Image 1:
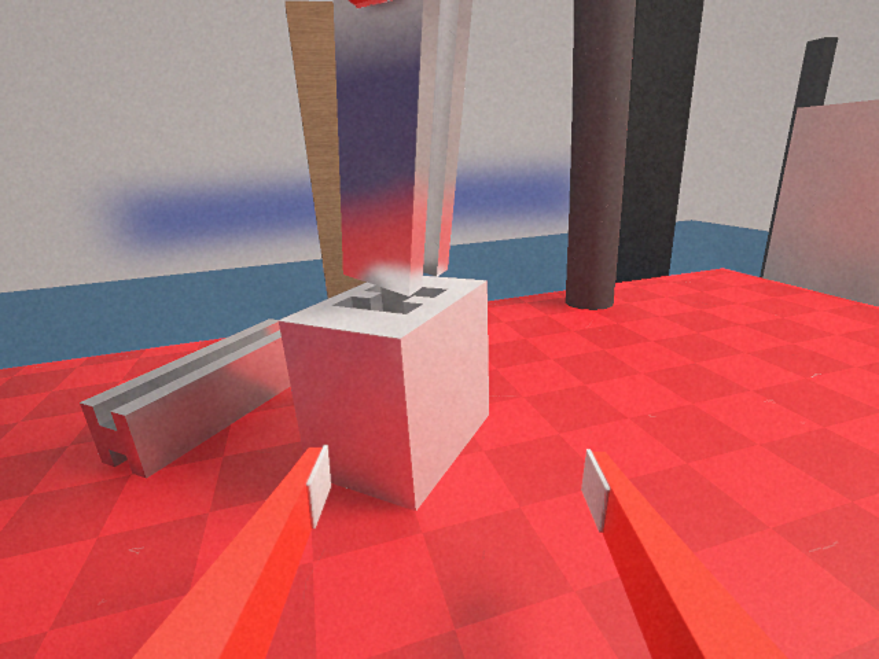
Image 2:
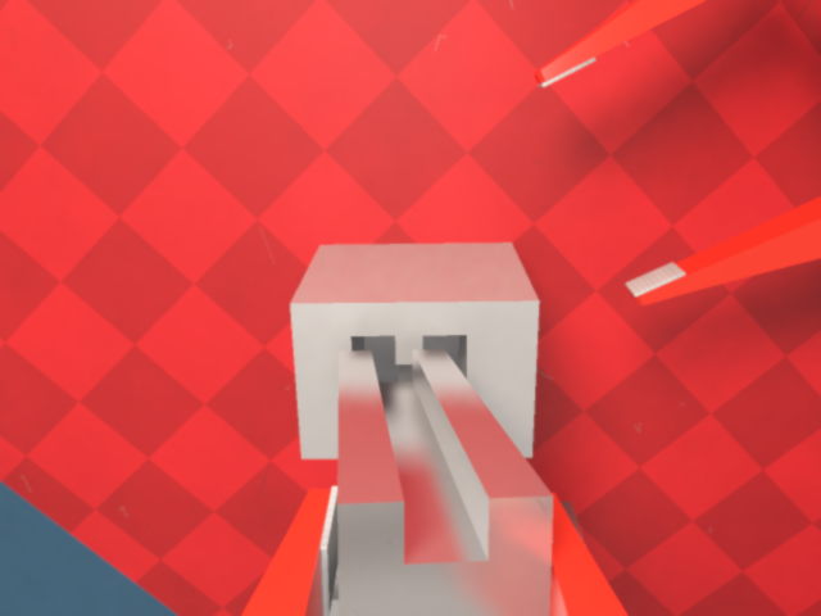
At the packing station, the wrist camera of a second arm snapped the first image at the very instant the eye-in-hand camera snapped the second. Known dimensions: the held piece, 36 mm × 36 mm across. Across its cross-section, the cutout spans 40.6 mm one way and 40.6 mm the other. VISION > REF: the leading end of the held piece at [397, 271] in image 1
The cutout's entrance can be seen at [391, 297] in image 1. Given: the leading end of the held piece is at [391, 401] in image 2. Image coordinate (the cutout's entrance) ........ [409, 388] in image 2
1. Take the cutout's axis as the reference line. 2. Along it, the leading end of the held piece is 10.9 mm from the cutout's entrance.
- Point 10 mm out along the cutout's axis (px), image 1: [389, 276]
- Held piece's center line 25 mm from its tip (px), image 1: [398, 221]
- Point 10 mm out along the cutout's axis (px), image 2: [409, 400]
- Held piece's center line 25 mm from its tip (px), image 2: [397, 422]
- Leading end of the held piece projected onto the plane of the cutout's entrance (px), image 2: [393, 387]
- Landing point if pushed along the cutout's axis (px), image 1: [399, 293]
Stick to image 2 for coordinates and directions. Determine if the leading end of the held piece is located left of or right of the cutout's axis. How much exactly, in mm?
6.0 mm left
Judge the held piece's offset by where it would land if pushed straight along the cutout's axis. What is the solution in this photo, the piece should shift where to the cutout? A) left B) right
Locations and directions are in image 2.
B
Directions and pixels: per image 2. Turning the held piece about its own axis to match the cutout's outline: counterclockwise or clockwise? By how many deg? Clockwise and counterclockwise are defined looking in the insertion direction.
1.4° counterclockwise
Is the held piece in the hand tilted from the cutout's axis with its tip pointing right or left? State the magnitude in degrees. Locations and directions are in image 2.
5.5° left
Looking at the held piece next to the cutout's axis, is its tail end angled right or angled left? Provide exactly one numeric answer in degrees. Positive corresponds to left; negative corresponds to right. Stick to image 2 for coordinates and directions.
-5.5
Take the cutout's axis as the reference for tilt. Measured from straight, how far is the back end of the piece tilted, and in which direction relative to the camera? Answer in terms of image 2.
12.0°, toward the camera
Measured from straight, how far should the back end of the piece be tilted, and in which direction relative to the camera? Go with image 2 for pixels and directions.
12.0°, away from the camera
